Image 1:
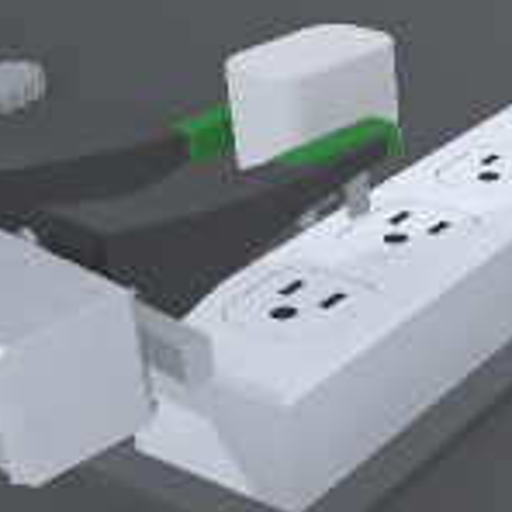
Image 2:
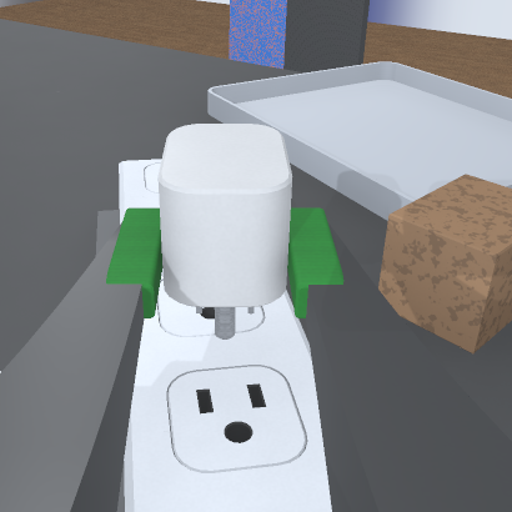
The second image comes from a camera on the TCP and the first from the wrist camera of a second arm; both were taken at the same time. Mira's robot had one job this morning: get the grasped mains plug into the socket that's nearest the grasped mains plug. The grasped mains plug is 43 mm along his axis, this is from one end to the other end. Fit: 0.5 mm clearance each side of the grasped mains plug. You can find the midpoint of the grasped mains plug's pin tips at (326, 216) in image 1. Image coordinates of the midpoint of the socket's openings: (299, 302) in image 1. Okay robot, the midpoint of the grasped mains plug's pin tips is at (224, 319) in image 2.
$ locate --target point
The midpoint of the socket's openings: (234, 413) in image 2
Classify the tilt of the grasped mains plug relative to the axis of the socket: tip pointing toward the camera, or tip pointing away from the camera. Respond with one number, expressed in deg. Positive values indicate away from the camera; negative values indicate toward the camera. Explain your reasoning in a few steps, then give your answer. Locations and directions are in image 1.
If it were straight, the grasped mains plug would be seen about 65° from end-on
It's seen about 65° from end-on
Its upper end leans 65 - 65 = 0°
Answer: 0
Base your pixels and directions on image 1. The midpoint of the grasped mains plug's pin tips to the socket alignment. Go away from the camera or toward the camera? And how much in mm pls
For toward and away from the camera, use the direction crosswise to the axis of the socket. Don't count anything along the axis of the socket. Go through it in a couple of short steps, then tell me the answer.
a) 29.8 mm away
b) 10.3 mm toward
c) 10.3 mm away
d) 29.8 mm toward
Image 1: tip at (326, 216), socket at (299, 302)
Image 2: tip at (224, 319), socket at (234, 413)
Let g be the gap along the axis, d the offset away from image 1's camera, and s the offset to the right in image 1
s ≈ 8.5 mm
In image 1 it looks 20.3 mm out along the axis: 0.88 g + 0.47 d - 0.01 s = 20.3
In image 2 it looks -2.6 mm across the axis (right is positive): -0.77 d + 0.63 s = -2.6
Solving: g = 17.6 mm, d = 10.3 mm
Answer: b
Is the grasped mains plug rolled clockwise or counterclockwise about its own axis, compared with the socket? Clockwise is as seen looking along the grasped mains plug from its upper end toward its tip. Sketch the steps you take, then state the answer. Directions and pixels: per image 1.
Across its tip, its midline runs from (301, 228) to (349, 205)
Matched to the socket, that would run from (305, 229) to (346, 204)
So it's rolled about 9° clockwise
Answer: Clockwise
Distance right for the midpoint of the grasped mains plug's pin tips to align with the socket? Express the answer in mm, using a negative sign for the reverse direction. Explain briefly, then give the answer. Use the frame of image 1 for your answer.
Tip at (326, 216), socket at (299, 302)
Gap along the axis ≈ 17.5 mm
Pushed straight in, it lands at (331, 280)
Its miss has a component of 34.6 px right
Scale that way ≈ 4.06 px/mm
Offset = 34.6 / 4.06 = 8.5 mm
Answer: -8.5
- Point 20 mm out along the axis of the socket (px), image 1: (291, 228)
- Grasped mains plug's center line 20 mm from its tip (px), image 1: (318, 140)
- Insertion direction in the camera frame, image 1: [0.11, 0.83, 0.55]
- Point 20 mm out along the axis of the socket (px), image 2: (235, 346)
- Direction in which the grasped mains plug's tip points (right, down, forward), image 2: [0.00, 0.88, 0.48]
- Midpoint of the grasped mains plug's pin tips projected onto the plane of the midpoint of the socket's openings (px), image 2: (224, 375)
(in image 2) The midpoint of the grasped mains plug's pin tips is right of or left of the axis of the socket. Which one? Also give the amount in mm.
2.5 mm left
